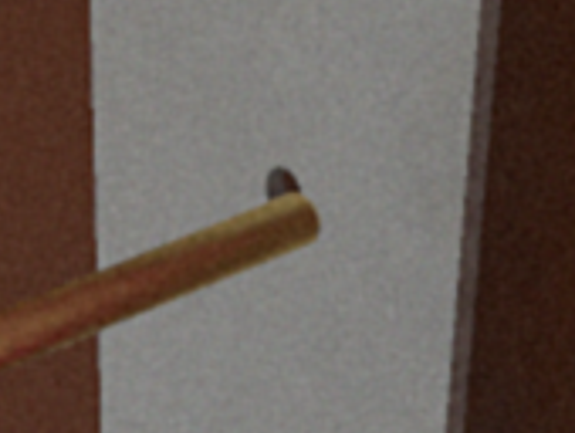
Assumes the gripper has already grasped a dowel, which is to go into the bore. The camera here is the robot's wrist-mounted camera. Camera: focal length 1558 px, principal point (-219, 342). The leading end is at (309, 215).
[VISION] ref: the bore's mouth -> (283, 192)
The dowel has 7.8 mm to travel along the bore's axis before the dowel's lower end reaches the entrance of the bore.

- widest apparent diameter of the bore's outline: 52 px
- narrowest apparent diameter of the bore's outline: 35 px
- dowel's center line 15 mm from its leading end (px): (146, 281)
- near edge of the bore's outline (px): (300, 186)
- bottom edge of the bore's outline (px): (291, 217)
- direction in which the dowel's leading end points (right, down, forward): [0.91, -0.36, 0.19]
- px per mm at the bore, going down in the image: 11.3
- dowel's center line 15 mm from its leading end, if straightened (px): (157, 264)
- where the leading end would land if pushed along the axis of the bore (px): (382, 191)
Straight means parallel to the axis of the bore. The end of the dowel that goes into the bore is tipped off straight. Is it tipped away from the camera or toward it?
toward
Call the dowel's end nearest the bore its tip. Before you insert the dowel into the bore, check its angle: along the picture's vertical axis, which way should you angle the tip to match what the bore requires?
Down
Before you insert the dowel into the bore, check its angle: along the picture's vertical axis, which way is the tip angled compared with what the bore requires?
Up
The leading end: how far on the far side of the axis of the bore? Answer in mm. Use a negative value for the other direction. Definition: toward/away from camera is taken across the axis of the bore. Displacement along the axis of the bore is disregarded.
-11.6
